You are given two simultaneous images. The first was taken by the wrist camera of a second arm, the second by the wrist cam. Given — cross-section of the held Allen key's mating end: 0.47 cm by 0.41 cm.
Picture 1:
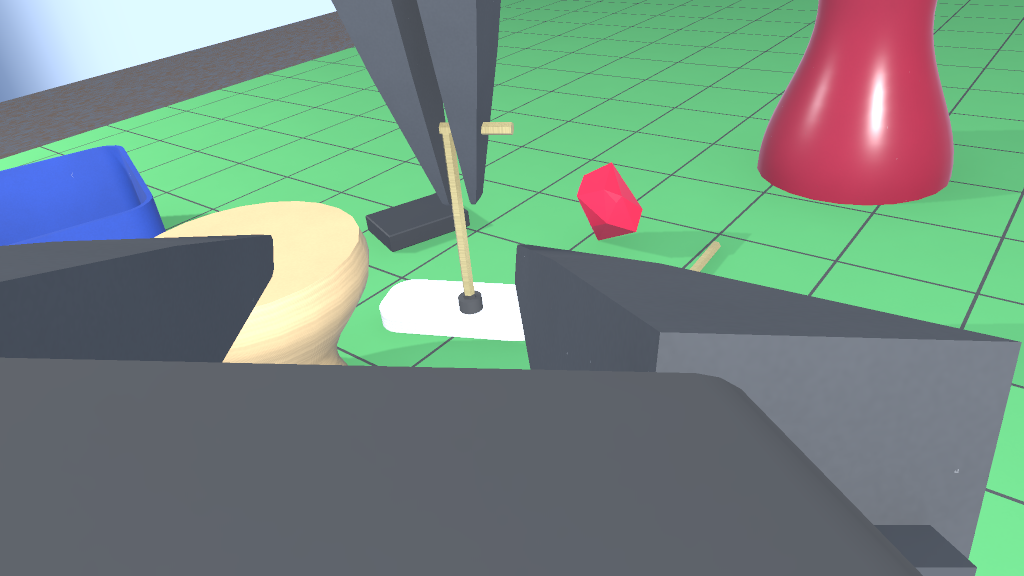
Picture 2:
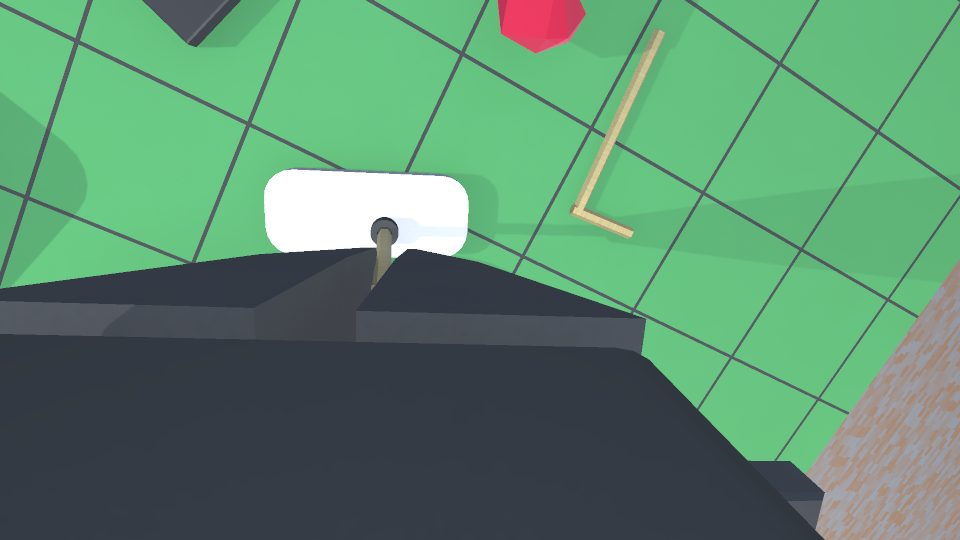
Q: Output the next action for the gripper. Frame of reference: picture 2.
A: It's lined up and straight, so slide it straight in.
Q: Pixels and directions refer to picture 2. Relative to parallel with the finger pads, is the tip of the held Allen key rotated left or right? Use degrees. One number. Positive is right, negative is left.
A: -4
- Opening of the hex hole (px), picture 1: (469, 296)
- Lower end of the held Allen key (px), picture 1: (469, 293)
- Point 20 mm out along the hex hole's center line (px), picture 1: (463, 254)
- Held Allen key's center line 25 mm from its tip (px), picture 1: (462, 240)
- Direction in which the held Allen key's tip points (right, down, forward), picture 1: [0.09, 0.86, 0.51]
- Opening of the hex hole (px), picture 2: (384, 233)
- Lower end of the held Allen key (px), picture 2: (384, 234)
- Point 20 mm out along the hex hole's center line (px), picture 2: (383, 246)
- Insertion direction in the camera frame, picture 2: [-0.15, -0.29, 0.94]
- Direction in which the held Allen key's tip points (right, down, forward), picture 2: [-0.15, -0.28, 0.95]
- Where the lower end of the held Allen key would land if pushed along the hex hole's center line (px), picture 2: (384, 233)
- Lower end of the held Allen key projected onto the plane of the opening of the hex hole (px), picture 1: (469, 296)
